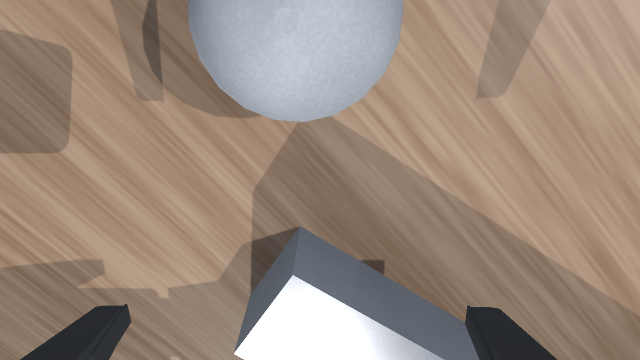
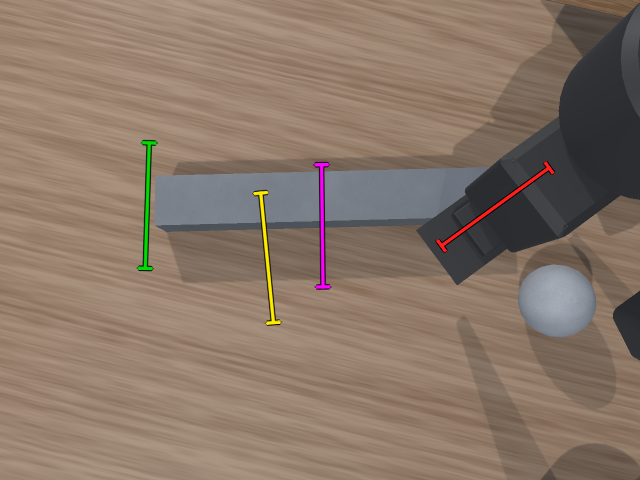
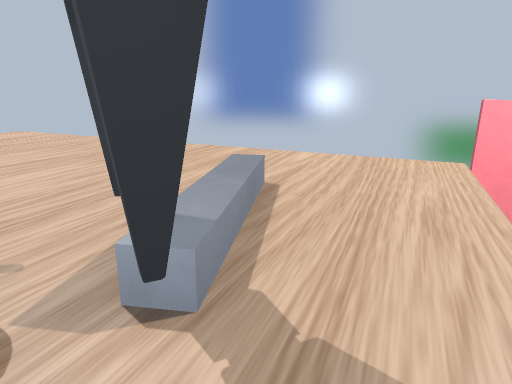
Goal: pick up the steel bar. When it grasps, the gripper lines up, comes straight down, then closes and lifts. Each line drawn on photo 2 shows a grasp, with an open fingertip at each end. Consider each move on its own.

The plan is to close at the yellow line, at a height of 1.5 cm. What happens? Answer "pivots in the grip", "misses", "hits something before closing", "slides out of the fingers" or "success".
hits something before closing

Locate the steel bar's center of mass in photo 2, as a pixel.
(326, 200)

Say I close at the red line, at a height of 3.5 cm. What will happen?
The fingers miss it, and close on air.
